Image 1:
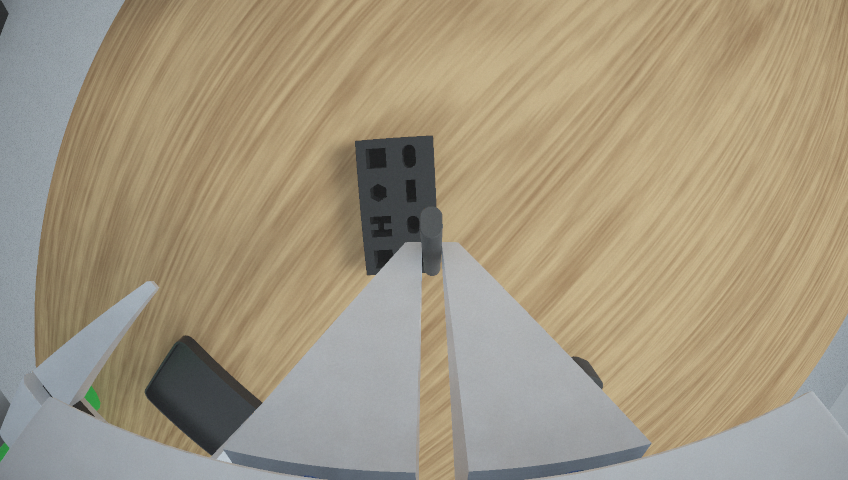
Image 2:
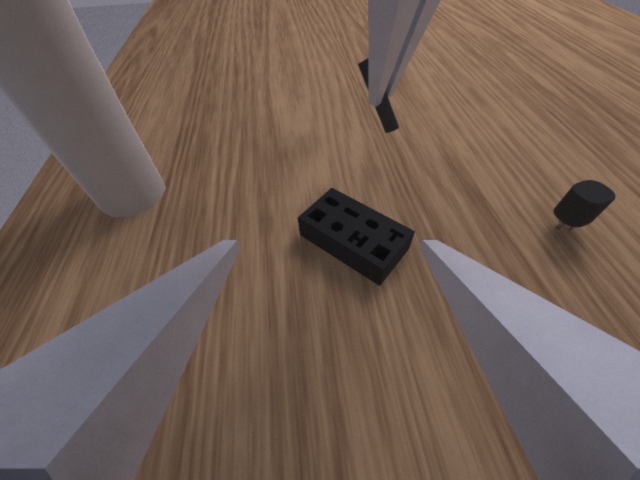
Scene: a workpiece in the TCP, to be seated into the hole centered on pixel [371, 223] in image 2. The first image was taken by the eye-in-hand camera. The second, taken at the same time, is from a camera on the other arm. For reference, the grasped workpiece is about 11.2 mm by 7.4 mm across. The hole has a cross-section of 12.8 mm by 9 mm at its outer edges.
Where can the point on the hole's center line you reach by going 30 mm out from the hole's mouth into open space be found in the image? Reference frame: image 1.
[411, 235]
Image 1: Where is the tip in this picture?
[432, 264]
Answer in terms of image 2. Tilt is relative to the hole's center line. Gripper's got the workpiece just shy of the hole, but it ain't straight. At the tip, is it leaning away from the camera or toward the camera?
Toward
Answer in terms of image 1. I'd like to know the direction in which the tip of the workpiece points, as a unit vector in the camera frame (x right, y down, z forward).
[0.02, 0.33, 0.94]
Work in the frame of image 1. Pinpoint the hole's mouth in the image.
[413, 225]
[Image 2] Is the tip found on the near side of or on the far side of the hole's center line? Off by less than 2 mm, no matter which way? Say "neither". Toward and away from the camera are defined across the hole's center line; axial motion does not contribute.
far side
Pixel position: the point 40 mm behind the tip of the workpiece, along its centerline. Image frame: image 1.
[431, 231]
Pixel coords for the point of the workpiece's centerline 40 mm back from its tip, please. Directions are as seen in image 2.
[370, 73]
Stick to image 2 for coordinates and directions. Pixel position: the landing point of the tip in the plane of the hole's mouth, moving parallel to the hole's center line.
[377, 216]
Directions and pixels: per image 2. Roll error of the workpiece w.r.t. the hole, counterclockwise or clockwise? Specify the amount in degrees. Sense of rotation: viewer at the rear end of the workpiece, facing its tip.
clockwise, 3.0°
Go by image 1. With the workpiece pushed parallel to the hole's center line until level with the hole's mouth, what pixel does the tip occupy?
[429, 222]
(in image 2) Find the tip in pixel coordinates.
[392, 130]
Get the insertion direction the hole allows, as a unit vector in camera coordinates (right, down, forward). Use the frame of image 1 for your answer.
[0.00, -0.27, 0.96]
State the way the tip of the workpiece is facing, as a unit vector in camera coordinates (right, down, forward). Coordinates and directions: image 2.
[0.46, 0.78, 0.42]
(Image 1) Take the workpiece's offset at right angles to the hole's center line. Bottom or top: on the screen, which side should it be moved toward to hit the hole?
bottom
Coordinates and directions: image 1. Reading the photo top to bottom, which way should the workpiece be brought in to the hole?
Toward the bottom
